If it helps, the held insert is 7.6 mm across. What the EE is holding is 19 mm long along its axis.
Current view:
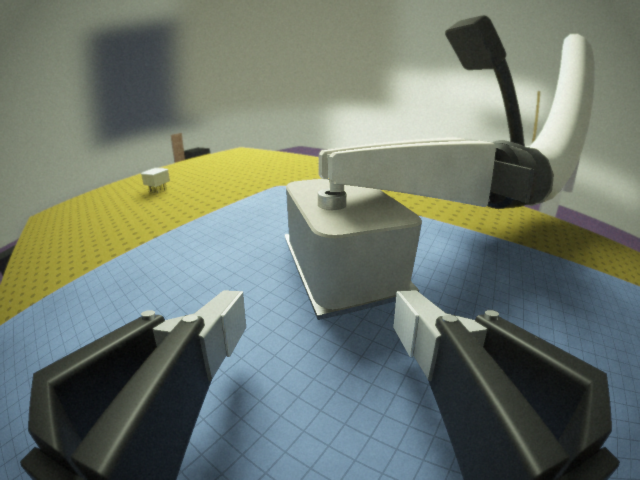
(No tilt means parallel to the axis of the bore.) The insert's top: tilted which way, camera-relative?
Away from the camera.
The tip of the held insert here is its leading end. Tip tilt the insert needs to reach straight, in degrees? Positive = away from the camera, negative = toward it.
+11°
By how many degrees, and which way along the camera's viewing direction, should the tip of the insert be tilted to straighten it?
11° away from the camera
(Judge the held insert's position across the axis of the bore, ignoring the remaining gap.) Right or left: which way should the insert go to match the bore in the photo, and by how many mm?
Left, 3 mm
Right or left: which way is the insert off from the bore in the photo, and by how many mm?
Right, 3 mm
